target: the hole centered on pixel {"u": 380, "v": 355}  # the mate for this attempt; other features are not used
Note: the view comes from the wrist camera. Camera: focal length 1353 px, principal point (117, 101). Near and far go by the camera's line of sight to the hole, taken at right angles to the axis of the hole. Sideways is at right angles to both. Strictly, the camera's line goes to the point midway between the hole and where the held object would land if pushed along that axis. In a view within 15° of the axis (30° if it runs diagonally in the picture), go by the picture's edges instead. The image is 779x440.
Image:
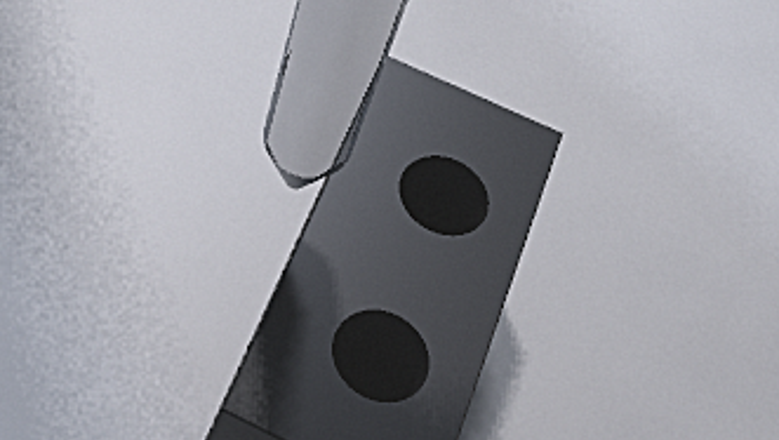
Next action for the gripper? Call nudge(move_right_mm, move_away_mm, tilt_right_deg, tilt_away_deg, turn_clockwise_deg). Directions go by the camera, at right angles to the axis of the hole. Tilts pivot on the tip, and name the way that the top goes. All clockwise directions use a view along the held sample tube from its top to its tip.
nudge(19.9, -11.7, 3, 2, 0)
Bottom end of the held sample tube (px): (295, 179)
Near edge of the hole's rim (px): (360, 395)
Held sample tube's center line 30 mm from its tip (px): (338, 43)
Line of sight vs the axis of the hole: 28°
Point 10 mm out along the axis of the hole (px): (403, 322)
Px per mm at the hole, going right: 8.2
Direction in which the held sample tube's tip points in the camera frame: [-0.05, 0.55, 0.83]
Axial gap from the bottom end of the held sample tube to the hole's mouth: 8.2 mm
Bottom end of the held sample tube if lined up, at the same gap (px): (399, 328)
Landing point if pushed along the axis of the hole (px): (281, 210)
